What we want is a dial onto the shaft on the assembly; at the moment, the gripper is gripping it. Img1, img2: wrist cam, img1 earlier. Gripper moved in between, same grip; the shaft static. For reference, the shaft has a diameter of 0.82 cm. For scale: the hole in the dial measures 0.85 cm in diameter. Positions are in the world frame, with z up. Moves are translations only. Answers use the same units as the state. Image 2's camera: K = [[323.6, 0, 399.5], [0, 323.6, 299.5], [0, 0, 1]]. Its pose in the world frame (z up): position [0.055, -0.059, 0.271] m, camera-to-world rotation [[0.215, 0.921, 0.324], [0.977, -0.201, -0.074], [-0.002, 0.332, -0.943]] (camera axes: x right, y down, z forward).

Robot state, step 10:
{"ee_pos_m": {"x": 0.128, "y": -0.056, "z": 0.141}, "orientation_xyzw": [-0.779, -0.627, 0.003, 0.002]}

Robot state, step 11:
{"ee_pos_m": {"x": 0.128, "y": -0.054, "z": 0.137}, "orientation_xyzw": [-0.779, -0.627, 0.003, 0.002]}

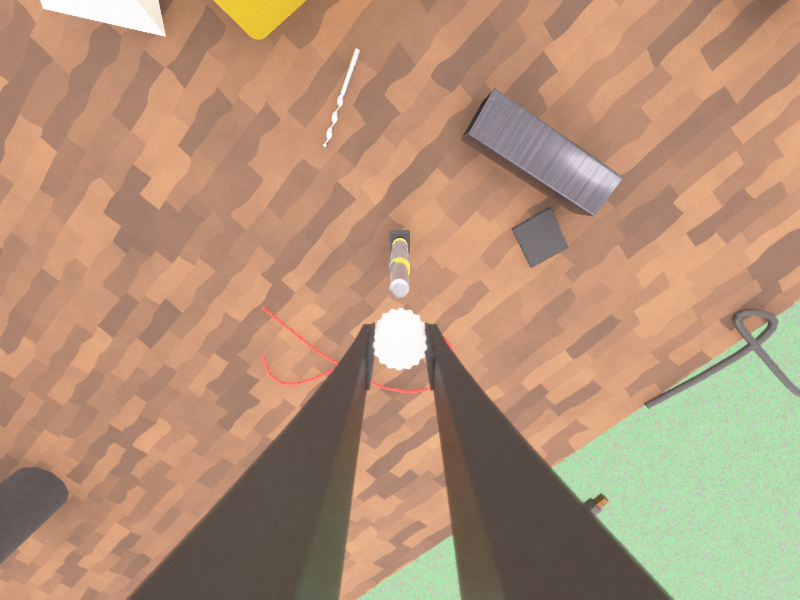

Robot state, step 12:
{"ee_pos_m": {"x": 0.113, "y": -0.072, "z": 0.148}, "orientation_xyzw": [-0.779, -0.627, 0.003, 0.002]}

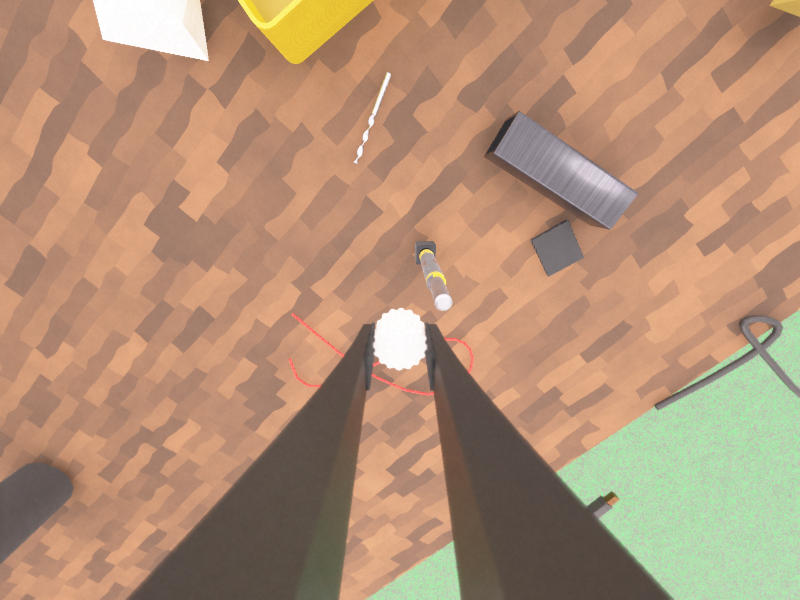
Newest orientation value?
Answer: [-0.779, -0.627, 0.003, 0.002]
